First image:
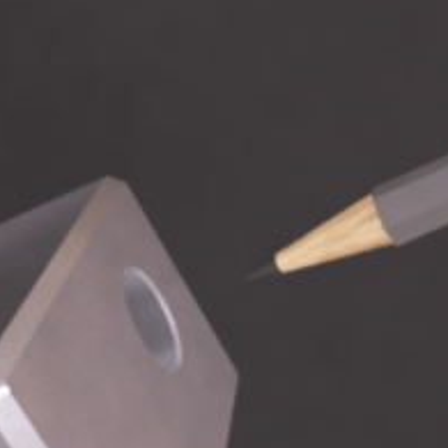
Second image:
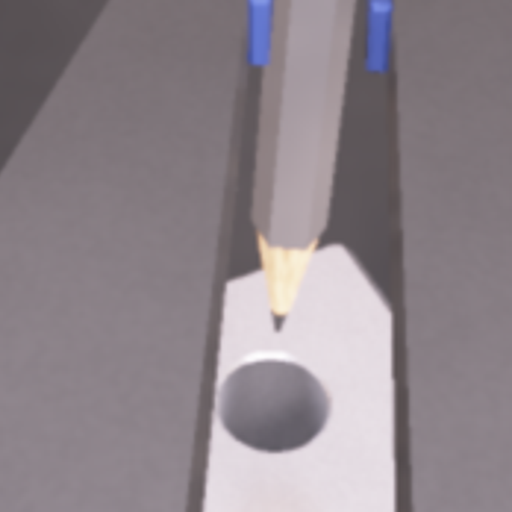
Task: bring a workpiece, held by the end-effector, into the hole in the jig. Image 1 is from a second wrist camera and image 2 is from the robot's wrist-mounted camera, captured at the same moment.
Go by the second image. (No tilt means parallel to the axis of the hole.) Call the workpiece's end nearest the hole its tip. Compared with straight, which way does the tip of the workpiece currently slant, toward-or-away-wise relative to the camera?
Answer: Away from the camera
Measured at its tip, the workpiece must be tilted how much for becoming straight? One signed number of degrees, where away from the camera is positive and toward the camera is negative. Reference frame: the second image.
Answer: -7°
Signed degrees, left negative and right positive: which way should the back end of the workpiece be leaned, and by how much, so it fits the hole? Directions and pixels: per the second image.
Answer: -3°
